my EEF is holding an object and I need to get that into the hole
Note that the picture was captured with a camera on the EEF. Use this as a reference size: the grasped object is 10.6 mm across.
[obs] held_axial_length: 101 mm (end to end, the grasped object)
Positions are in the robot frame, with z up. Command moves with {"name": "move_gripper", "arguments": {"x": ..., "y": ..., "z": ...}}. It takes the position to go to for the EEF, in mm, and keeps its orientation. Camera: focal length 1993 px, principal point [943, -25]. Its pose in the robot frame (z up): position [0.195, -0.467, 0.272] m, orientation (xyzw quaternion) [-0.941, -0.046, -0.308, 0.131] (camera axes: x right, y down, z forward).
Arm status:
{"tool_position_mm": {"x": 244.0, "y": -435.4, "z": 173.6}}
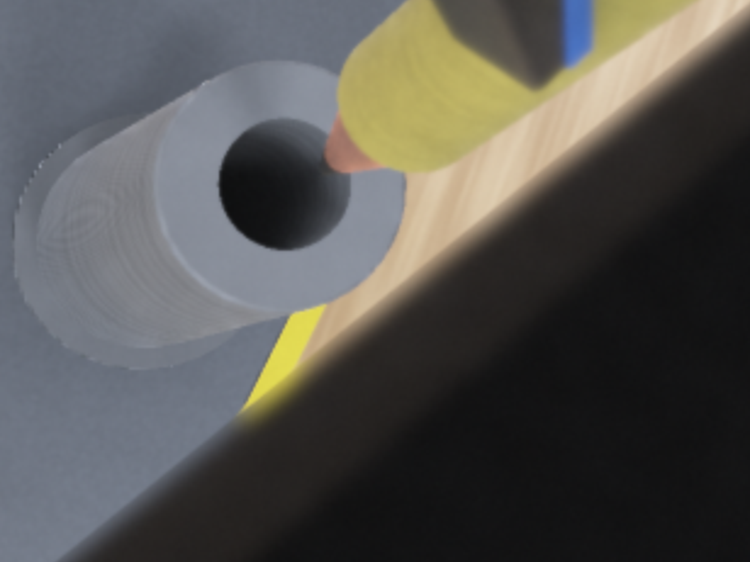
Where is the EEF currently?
{"x": 244.0, "y": -435.4, "z": 173.6}
